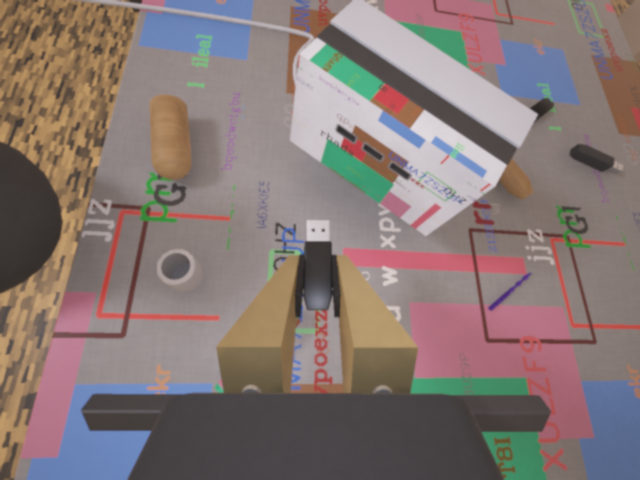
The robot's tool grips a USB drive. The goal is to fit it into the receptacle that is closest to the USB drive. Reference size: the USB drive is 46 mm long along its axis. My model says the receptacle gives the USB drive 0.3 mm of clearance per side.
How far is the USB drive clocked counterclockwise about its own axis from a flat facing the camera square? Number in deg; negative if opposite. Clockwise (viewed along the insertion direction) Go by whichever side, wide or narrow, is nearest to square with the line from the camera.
0

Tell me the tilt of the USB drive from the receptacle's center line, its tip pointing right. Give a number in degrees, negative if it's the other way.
-35

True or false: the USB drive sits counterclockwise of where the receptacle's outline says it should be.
True.

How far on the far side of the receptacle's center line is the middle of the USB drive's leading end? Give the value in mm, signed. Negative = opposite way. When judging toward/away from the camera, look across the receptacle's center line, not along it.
3

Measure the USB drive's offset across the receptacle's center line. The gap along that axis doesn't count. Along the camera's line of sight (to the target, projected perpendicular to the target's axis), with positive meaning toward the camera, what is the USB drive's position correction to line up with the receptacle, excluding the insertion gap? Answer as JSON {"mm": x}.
{"mm": 3}
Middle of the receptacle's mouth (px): (372, 152)
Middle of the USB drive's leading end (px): (318, 221)
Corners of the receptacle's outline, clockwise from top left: (365, 143), (383, 156), (380, 160), (362, 148)
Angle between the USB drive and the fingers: 47°
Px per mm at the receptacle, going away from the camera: 1.1
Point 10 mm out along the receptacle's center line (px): (363, 163)
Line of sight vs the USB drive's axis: 68°

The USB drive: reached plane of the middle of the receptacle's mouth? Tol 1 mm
No
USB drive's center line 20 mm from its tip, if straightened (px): (296, 249)
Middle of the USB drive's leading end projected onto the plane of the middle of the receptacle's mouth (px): (370, 155)
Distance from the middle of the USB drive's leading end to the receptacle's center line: 3 mm
